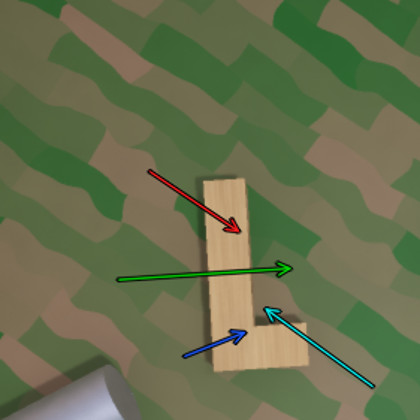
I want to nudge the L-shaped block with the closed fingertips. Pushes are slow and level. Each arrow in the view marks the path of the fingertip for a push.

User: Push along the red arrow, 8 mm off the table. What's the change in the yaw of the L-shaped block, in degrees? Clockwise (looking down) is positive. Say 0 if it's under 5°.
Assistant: 20
